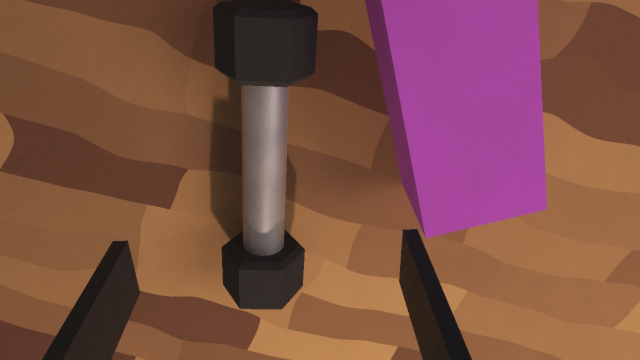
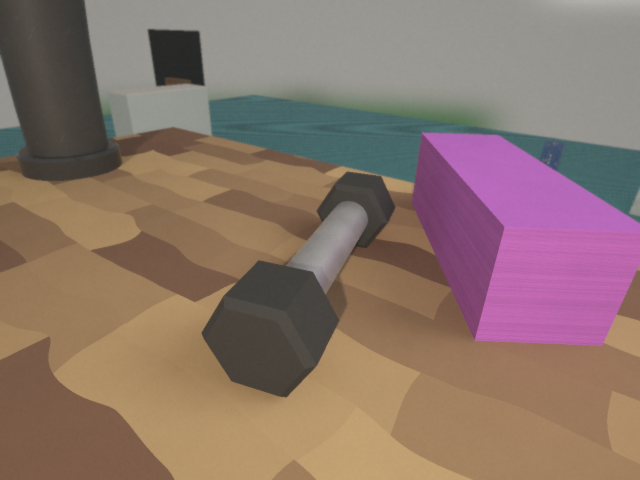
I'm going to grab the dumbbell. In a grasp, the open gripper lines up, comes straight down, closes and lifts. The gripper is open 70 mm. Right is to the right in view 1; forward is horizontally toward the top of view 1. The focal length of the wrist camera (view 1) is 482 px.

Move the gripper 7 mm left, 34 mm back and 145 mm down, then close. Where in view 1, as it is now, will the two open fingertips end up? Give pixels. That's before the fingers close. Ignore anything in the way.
(208, 159) and (333, 154)

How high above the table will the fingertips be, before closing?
11 mm

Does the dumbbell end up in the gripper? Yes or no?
Yes

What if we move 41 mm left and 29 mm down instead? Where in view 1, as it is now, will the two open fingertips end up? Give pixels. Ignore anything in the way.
(29, 213) and (254, 204)

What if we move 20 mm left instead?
(57, 269) and (327, 258)

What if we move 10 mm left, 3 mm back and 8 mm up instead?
(86, 298) and (366, 286)

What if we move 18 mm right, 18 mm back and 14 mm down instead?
(217, 284) and (444, 274)
